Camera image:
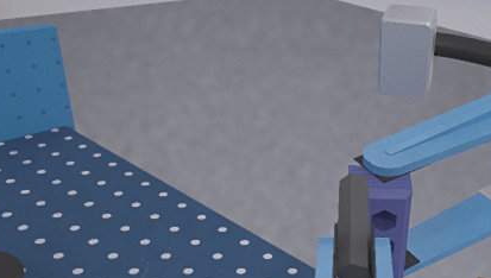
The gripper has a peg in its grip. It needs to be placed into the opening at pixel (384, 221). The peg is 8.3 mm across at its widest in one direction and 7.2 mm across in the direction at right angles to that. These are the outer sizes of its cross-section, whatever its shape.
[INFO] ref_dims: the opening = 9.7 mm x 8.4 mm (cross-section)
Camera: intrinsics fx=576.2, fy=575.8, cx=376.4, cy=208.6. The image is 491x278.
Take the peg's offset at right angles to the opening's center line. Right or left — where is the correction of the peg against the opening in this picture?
Right
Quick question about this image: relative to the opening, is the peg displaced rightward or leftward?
It's displaced leftward.
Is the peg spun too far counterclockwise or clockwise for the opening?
Counterclockwise
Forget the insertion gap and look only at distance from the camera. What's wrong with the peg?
Too close to the camera.
